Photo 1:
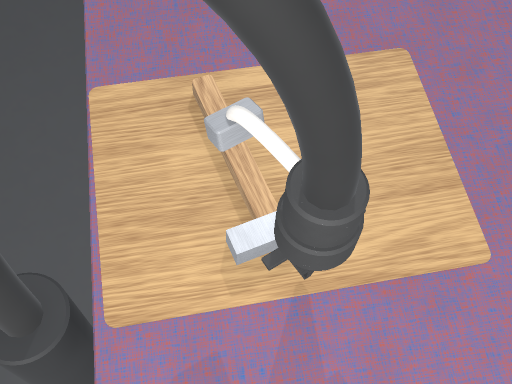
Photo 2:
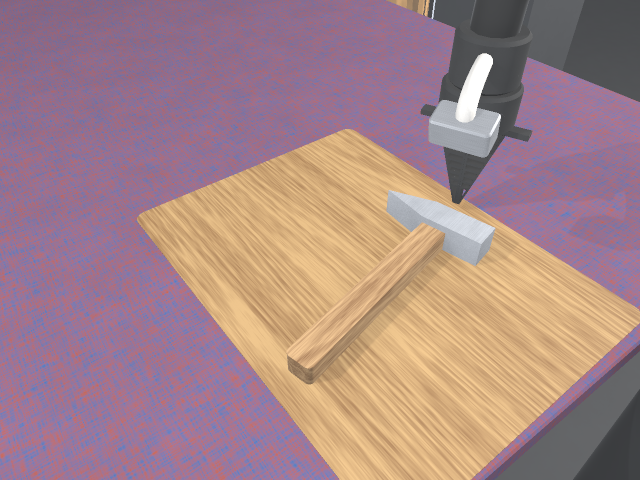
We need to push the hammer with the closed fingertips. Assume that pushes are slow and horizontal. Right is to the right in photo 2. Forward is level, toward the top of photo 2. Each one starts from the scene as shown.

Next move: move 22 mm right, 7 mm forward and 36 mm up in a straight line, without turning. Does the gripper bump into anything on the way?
No.

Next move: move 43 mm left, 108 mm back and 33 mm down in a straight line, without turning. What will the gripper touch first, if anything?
The hammer

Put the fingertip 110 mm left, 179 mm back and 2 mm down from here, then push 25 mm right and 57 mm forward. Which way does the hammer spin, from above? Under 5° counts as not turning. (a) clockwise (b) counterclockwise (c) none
a

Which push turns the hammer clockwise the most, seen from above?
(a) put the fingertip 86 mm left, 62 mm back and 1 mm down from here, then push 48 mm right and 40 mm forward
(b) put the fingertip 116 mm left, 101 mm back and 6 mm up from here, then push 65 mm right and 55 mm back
(a)

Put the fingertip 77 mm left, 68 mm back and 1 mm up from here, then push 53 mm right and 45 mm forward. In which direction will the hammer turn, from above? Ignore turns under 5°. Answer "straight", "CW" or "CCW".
CW

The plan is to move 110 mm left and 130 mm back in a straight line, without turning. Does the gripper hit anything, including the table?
Yes.

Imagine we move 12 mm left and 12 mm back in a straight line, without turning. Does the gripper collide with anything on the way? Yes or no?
No

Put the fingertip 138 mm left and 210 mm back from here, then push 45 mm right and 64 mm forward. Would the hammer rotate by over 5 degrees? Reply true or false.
false
